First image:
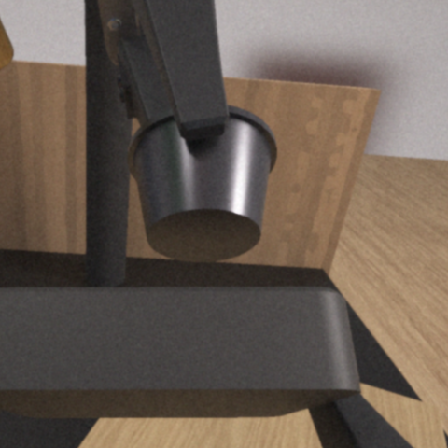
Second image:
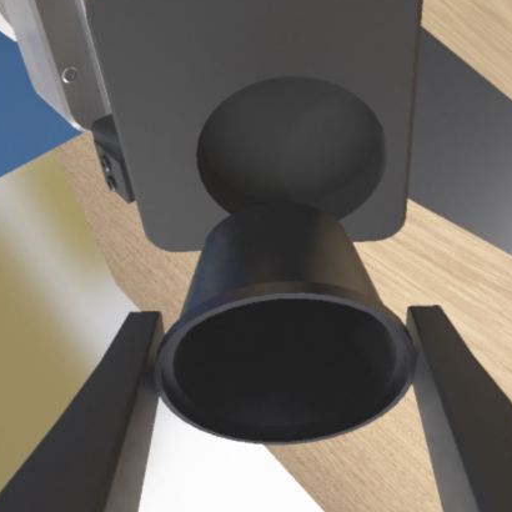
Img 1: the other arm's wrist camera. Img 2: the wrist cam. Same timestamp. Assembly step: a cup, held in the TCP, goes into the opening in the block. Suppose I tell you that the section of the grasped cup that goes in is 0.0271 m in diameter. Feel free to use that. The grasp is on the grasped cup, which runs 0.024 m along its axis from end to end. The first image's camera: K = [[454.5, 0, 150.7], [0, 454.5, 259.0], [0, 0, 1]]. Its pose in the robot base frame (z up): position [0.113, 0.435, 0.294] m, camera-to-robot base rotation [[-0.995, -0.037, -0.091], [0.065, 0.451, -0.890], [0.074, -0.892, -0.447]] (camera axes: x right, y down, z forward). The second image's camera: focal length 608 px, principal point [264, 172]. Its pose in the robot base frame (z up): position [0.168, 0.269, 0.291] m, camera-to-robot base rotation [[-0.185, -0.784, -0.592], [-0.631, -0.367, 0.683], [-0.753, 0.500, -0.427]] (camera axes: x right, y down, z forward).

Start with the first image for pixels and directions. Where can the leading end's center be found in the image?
[203, 238]
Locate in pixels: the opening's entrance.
[185, 335]
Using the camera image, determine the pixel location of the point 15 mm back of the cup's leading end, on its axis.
[201, 186]
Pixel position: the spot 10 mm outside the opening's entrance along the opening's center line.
[183, 294]
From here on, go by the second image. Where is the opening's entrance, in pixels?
[291, 161]
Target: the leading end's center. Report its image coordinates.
[277, 259]
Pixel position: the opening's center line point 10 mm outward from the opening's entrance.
[293, 192]
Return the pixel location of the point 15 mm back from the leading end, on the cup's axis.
[282, 328]
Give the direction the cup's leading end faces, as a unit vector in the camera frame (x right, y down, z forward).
[-0.04, -0.62, 0.78]
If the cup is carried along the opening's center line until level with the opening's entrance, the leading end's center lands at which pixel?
[275, 180]
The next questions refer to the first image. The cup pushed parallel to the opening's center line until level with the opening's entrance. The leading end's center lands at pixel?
[207, 332]
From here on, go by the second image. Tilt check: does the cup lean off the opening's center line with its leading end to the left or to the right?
left
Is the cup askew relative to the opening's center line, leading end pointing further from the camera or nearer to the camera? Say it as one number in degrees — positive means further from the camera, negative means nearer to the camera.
-1
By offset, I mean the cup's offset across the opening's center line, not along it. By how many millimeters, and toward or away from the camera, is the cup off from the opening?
5 mm away from the camera.
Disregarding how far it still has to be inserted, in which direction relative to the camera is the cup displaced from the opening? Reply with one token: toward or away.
away
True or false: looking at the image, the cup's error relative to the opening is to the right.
False
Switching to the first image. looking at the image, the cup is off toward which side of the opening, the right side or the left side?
the right side
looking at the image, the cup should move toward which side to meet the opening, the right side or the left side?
the left side
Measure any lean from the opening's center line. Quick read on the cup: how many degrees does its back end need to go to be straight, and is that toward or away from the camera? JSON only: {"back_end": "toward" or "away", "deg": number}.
{"back_end": "toward", "deg": 2}
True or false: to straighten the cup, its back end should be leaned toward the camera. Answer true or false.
true
